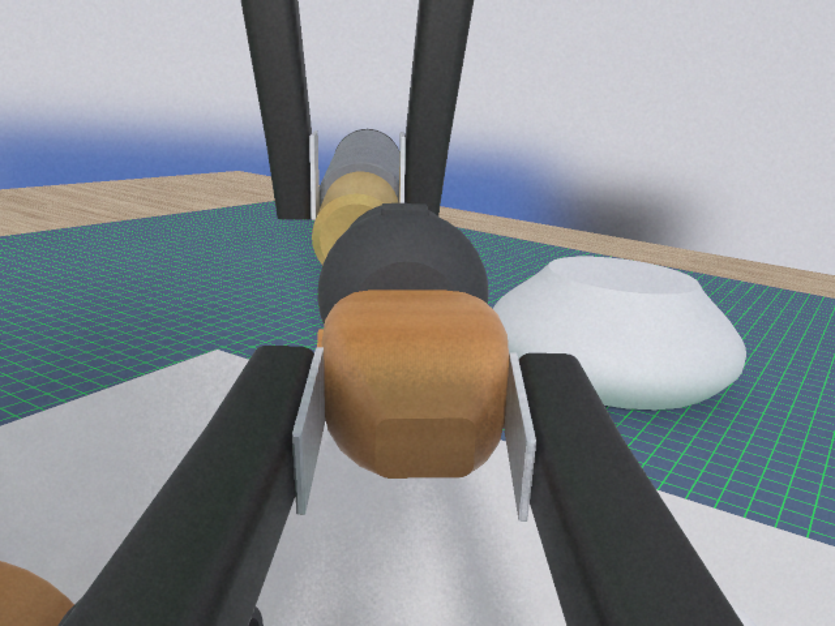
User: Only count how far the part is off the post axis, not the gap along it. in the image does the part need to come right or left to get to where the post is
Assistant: left
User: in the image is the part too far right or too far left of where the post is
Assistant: too far right
